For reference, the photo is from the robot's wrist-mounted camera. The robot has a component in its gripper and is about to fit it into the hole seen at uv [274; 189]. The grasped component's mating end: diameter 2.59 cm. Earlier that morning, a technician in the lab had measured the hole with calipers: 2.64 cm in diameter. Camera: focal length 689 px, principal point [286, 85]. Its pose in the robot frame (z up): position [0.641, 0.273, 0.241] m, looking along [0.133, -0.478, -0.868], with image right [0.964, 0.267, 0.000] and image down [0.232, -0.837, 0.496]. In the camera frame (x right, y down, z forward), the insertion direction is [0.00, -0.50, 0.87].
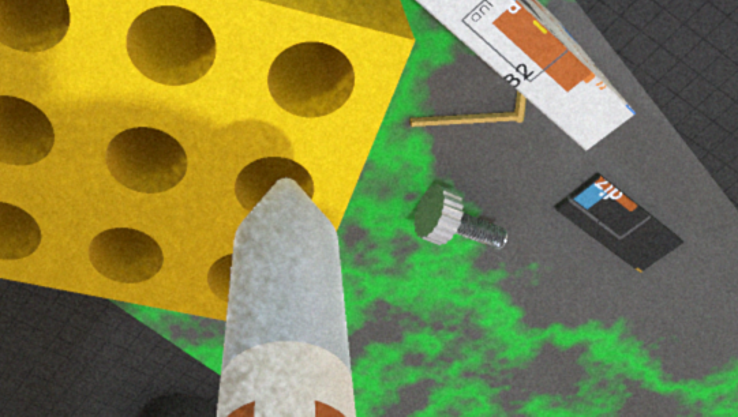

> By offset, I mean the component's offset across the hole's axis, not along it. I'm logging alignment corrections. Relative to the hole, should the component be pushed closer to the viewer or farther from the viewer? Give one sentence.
It should be pushed farther from the viewer.

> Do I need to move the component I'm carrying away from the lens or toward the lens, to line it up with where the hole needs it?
I need to move it away from the lens.

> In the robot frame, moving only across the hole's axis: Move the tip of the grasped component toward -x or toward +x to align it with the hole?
+x

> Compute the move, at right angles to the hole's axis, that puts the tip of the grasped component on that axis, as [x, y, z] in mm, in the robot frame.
[2.4, -23.2, 0.0]

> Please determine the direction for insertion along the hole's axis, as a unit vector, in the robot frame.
[0.00, 0.00, -1.00]

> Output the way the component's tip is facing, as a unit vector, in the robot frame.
[0.01, -0.02, -1.00]
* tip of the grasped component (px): [286, 187]
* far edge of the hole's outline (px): [274, 219]
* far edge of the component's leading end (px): [285, 196]
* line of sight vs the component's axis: 37°
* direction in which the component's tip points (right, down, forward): [0.00, -0.48, 0.88]
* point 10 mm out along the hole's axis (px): [273, 208]
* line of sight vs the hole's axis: 38°
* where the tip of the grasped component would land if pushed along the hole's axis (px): [286, 131]
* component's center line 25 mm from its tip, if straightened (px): [286, 250]
